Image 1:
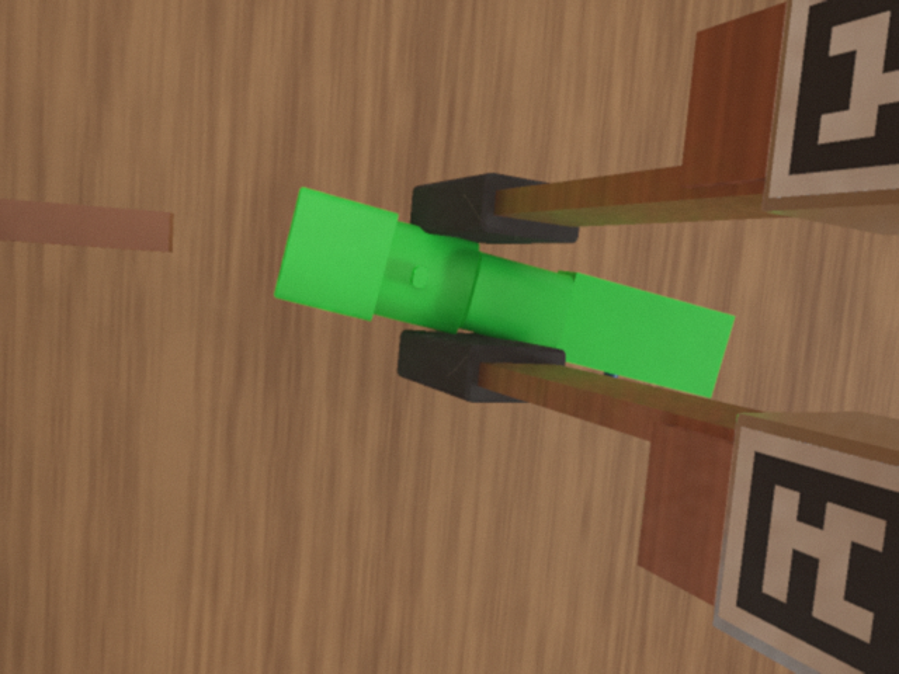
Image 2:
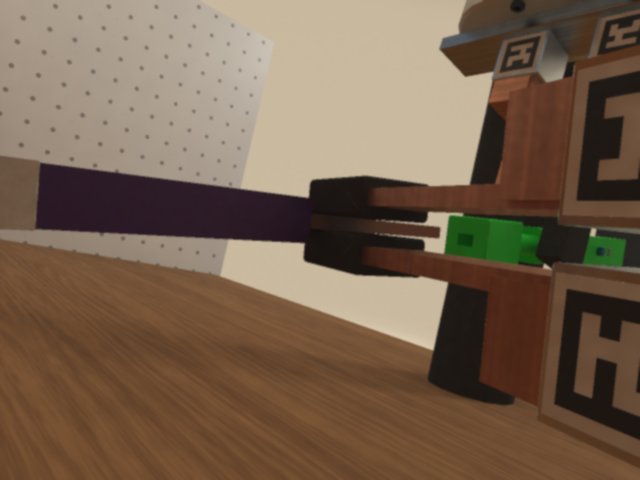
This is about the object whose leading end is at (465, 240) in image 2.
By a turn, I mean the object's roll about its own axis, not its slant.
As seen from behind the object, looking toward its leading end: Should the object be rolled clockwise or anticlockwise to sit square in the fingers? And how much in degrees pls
clockwise, 2°

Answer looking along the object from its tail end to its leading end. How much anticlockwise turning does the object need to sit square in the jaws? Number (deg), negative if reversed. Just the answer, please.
-2

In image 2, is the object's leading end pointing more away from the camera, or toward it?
toward

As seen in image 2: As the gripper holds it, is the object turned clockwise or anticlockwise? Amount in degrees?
clockwise, 2°
